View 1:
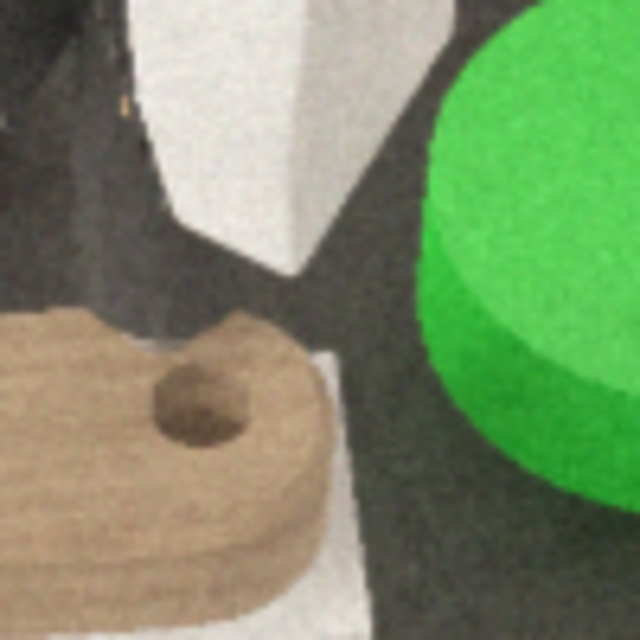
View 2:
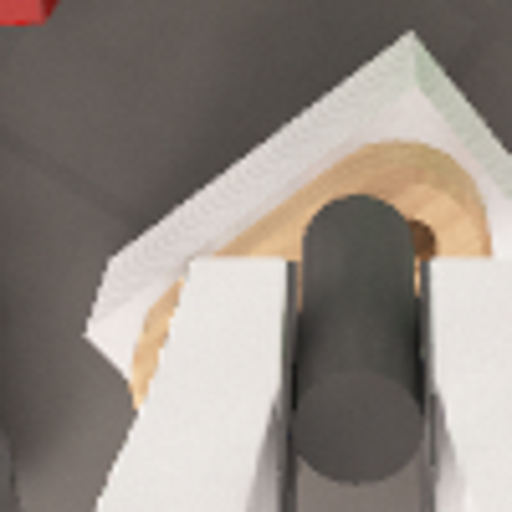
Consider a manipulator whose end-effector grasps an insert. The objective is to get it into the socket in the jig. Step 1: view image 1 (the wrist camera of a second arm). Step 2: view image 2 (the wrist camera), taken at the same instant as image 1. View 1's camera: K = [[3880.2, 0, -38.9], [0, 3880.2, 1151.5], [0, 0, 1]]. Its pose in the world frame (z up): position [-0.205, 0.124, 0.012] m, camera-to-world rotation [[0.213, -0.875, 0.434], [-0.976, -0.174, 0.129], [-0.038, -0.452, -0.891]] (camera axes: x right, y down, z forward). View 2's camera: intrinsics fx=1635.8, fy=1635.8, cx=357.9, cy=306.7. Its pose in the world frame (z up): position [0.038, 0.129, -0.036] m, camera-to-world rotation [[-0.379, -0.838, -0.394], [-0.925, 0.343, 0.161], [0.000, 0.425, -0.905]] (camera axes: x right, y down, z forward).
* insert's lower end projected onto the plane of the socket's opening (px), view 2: [357, 221]
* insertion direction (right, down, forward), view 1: [0.04, 0.45, 0.89]
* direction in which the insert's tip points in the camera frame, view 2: [0.00, -0.43, 0.91]
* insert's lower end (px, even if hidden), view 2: [357, 227]
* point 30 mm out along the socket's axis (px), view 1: [209, 116]
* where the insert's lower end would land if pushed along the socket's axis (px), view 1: [162, 338]
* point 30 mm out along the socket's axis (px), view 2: [413, 365]
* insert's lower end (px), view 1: [162, 321]
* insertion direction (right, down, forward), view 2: [0.00, -0.43, 0.91]
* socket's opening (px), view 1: [201, 404]
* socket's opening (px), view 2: [405, 248]

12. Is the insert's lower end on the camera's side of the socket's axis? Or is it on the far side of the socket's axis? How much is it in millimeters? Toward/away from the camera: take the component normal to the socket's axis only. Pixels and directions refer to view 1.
5.9 mm to the far side
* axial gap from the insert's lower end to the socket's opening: 1.9 mm

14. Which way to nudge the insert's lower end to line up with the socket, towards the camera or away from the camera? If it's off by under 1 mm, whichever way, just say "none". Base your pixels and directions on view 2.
away

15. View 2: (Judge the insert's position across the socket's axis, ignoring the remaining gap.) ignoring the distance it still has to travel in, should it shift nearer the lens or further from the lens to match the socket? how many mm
further from the lens, 3.6 mm

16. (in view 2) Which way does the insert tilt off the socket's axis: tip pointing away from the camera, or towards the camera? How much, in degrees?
0°

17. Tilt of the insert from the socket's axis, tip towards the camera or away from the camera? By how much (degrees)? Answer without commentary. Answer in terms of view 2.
0°
